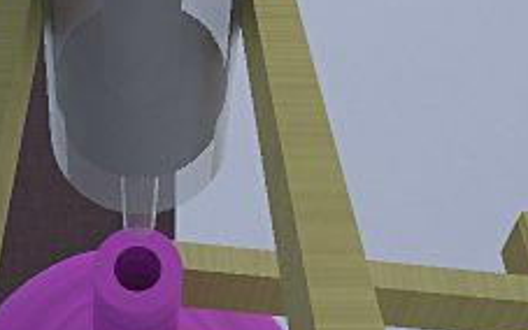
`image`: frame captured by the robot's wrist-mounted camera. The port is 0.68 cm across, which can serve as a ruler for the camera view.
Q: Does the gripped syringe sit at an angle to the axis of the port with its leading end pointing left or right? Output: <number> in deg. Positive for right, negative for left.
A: 1
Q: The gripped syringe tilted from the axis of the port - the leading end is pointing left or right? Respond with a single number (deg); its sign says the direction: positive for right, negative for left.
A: 1
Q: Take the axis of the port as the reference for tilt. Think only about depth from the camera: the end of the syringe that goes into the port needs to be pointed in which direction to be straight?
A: Toward the camera
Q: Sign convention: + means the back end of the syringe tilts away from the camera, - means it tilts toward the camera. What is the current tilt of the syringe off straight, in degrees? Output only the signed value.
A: -7
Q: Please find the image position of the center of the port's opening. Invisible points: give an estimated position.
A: (137, 268)
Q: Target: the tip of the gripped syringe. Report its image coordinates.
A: (139, 221)
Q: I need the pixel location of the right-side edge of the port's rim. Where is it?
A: (161, 269)
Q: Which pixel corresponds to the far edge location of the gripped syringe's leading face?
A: (139, 206)
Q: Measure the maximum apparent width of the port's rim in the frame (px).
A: 48
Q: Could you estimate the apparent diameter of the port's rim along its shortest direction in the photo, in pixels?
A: 45
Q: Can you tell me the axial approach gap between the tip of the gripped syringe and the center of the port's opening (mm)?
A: 10.4
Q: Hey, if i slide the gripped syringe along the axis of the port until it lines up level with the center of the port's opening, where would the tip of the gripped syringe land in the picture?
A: (137, 268)
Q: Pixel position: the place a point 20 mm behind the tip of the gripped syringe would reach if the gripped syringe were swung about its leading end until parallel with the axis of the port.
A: (142, 123)
